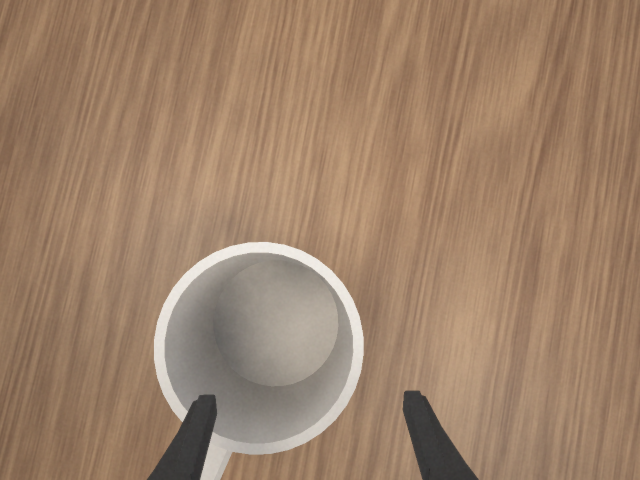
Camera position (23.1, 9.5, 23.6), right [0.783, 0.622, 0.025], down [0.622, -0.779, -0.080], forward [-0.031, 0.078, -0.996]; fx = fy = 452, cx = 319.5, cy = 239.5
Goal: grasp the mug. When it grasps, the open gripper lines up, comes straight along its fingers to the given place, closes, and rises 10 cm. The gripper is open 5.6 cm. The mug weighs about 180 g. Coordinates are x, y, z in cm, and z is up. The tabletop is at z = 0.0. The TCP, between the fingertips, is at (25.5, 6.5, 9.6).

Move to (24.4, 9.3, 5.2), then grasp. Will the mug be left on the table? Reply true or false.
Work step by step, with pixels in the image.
Open fingertips: (261, 299) and (399, 296)
Their height above the table: 5.2 cm
Way in: clear.
The fingers overlap it by 3.3 cm from their tips.
Width at the pads: 0.8 cm
Once gripped, the pads press on it about 10° from head-on.
Weight: about 180 g
Center of mass: (265, 343)
The pads can hold that.
Answer: false

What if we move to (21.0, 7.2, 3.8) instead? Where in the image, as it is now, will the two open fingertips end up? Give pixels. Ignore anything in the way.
(174, 287) and (303, 285)

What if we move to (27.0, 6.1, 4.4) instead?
(263, 399) and (397, 396)

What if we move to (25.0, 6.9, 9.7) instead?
(210, 386) and (397, 382)

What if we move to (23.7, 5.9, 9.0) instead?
(160, 378) and (339, 375)

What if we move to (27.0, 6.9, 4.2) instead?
(276, 382) and (409, 380)

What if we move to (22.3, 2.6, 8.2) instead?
(72, 428) and (244, 424)

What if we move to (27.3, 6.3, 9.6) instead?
(257, 448) and (444, 443)
